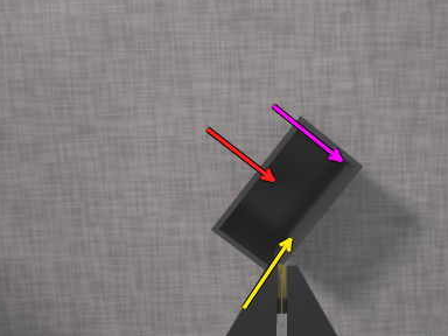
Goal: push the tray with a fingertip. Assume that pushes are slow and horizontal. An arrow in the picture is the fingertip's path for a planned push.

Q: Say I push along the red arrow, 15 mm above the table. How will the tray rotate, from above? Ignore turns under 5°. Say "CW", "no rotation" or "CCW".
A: no rotation
